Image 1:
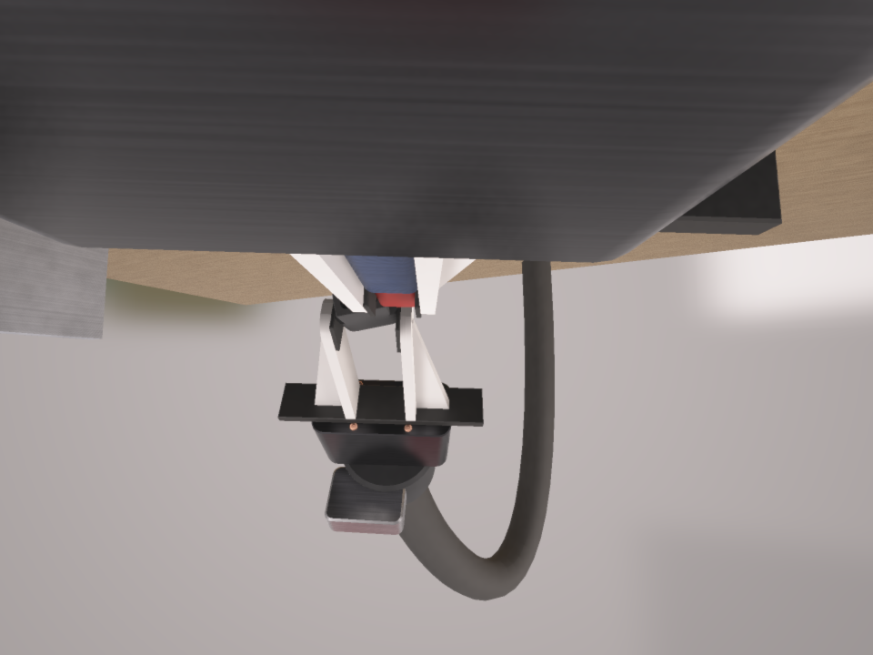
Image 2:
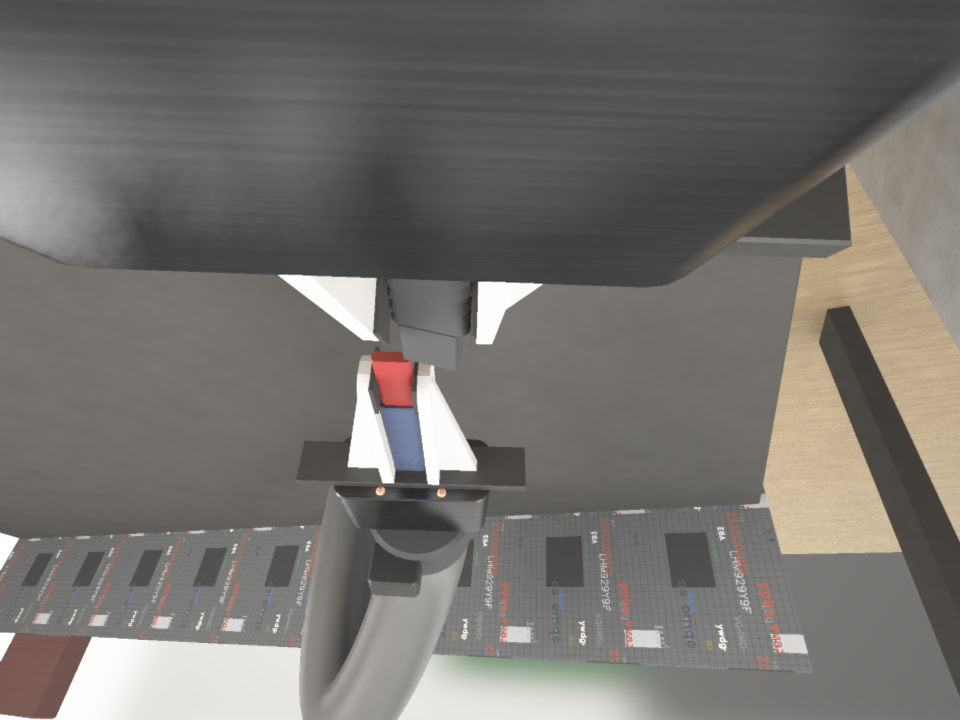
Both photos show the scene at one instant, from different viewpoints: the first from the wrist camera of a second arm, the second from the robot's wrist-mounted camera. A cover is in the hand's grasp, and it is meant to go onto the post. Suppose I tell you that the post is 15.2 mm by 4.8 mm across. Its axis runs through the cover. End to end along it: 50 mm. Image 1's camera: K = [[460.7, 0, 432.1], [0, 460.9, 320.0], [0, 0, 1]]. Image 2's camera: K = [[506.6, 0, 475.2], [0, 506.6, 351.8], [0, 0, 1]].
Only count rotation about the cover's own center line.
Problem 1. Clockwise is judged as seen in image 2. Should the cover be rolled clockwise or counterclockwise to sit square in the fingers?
counterclockwise
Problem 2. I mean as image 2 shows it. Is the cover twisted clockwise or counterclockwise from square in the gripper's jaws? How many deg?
13 degrees clockwise
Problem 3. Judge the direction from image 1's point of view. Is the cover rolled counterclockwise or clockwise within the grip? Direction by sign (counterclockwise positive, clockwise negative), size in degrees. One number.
+13
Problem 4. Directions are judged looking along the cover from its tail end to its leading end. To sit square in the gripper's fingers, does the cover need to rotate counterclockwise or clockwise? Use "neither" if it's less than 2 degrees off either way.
counterclockwise
